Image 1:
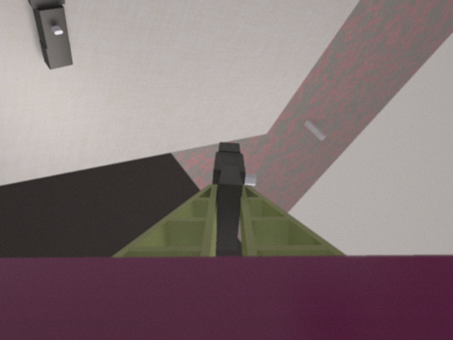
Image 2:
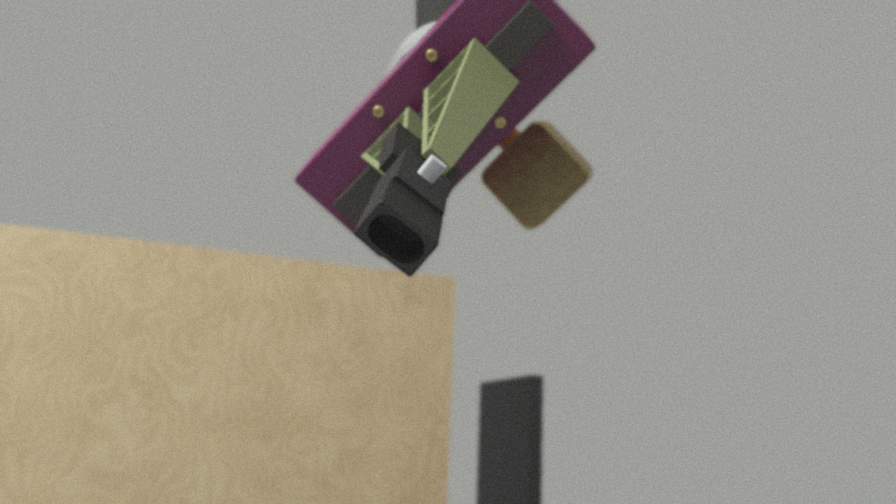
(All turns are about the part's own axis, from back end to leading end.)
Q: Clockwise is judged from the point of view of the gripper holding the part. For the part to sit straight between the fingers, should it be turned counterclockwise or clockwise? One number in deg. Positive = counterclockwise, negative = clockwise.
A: +5
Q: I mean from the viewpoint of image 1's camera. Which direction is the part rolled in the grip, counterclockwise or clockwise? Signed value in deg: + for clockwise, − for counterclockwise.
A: +5
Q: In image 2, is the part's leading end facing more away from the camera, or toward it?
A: toward
